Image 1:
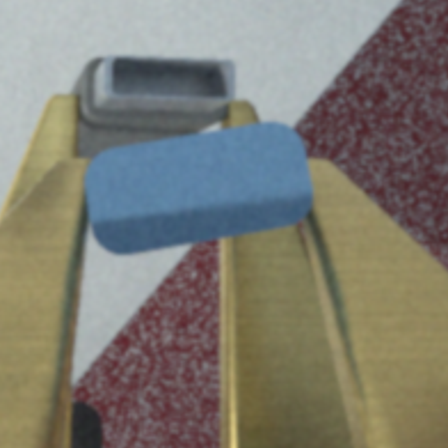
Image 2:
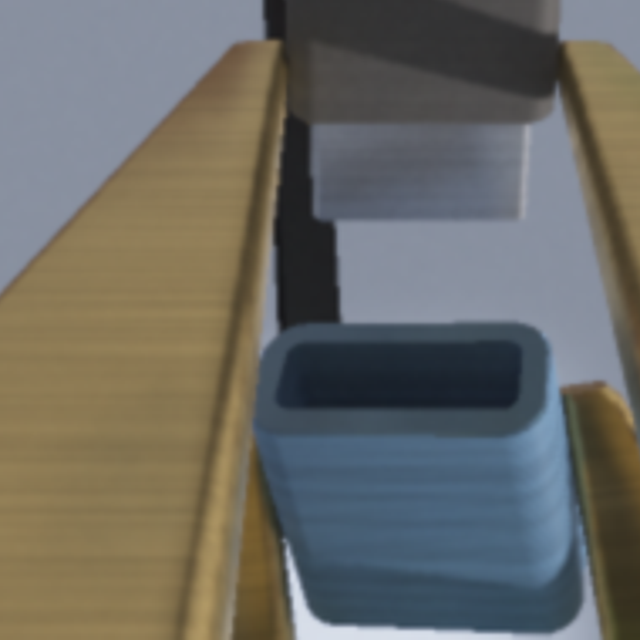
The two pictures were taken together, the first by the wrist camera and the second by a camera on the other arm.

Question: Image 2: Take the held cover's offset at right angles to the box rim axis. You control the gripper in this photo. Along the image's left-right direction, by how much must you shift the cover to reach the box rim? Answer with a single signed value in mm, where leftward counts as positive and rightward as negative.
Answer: -1.5 mm
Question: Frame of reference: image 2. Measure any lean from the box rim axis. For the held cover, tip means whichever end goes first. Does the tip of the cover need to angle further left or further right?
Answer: Further right
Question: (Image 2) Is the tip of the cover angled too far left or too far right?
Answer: Too far left
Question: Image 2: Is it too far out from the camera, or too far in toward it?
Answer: Too far in toward the camera, 17.0 mm.
